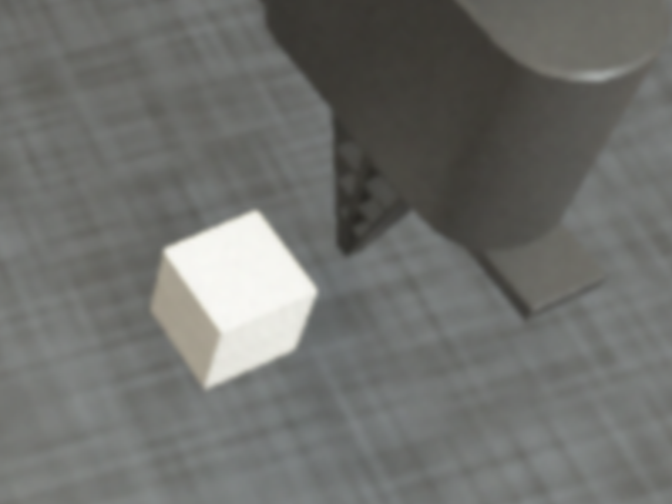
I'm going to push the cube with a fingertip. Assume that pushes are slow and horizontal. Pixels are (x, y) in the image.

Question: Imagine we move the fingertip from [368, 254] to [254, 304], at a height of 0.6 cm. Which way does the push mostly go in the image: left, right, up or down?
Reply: left

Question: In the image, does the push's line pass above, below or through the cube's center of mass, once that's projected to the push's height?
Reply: Through it

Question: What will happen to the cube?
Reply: It slides along with almost no turn.
